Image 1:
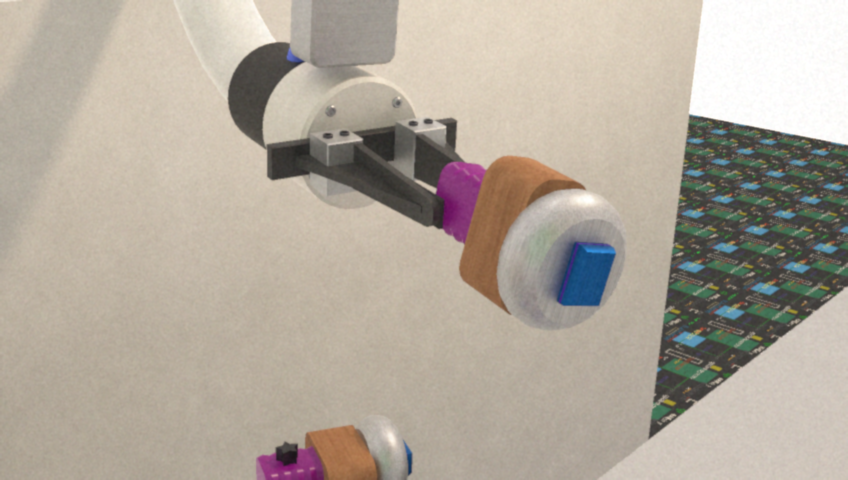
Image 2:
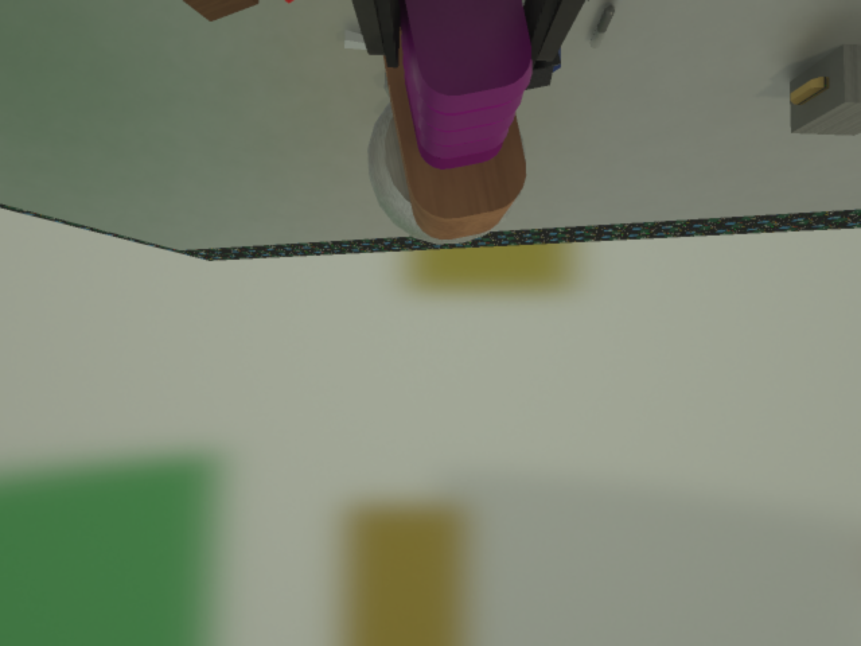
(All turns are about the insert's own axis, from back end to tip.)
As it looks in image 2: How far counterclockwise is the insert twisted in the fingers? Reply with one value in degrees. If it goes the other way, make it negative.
14
